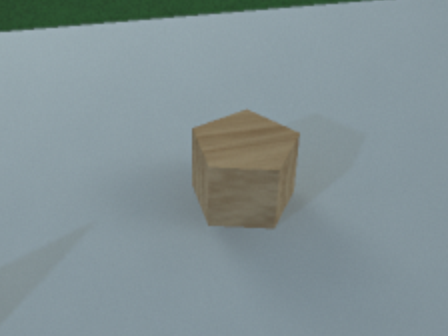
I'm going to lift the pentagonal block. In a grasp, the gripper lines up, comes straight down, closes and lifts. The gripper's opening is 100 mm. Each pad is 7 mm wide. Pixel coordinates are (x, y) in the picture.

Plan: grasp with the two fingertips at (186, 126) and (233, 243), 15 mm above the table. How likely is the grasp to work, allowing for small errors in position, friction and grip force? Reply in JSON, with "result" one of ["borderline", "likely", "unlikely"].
{"result": "likely"}
